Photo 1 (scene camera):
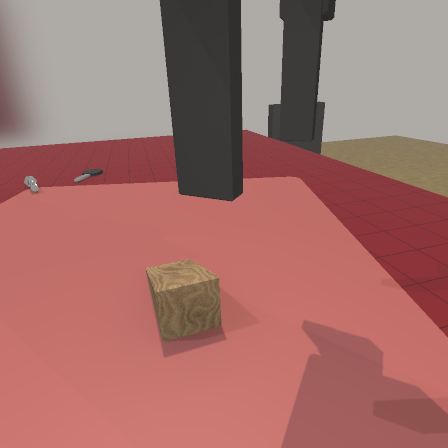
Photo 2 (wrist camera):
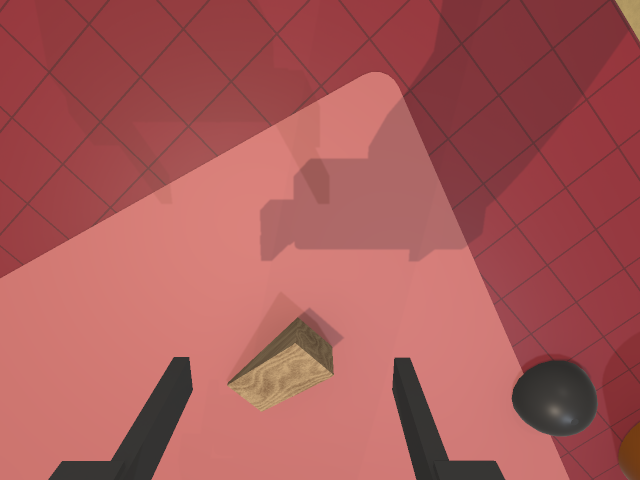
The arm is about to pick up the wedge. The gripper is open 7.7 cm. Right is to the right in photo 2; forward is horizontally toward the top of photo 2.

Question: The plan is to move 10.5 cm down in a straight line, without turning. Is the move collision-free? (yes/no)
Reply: no
